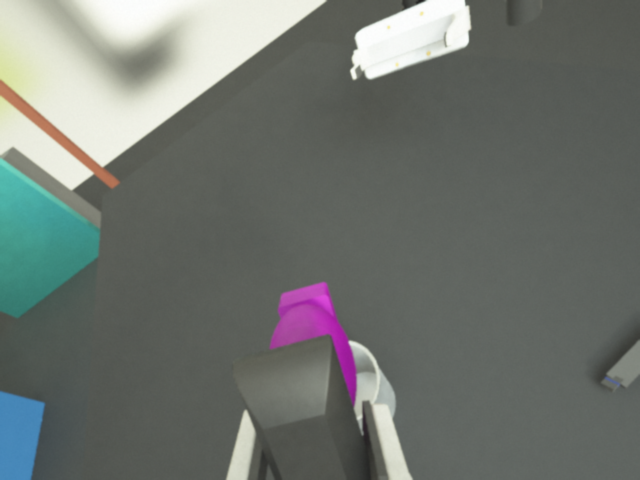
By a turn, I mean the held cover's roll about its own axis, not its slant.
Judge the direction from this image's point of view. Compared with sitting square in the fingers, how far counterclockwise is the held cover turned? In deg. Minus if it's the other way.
14
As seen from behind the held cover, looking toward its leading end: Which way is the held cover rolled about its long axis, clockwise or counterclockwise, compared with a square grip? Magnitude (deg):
14° counterclockwise
